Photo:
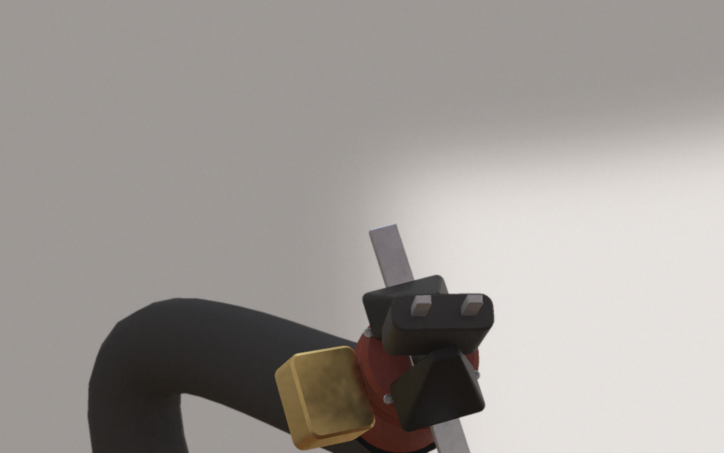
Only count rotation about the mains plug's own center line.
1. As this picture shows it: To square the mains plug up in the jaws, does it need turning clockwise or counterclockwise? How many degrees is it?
14.5 deg counterclockwise

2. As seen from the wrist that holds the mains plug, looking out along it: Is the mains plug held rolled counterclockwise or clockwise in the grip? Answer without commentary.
Counterclockwise

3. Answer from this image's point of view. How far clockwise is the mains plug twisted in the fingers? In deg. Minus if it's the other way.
14.5
